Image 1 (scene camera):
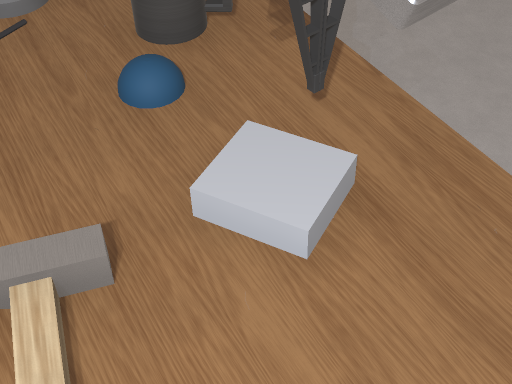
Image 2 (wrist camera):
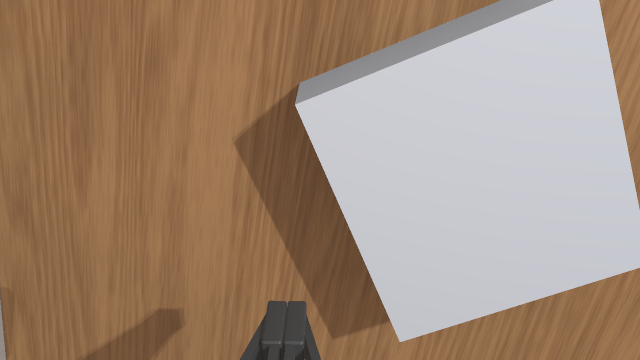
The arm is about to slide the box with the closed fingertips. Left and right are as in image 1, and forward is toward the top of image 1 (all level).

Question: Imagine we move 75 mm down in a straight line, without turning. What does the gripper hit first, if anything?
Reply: The table
